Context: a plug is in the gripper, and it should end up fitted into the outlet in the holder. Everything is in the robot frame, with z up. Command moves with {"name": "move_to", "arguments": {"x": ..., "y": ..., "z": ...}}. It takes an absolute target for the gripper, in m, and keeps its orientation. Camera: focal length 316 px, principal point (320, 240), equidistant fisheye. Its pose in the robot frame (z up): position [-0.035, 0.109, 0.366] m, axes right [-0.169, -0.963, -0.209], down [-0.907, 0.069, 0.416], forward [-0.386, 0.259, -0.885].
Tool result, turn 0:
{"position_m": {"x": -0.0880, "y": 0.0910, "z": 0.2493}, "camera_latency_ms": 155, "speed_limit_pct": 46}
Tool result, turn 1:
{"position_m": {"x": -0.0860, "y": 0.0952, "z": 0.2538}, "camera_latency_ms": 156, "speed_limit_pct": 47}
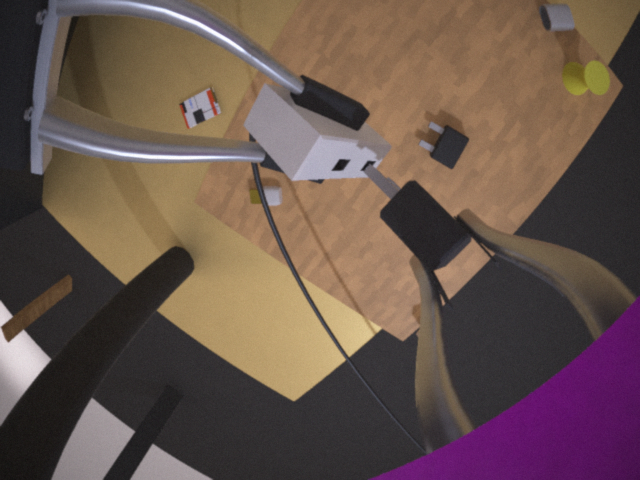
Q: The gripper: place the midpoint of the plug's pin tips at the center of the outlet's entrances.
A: {"name": "move_to", "arguments": {"x": -0.0816, "y": 0.1046, "z": 0.2487}}
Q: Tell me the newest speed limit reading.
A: 47%
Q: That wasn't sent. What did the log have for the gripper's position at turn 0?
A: {"x": -0.0880, "y": 0.0910, "z": 0.2493}
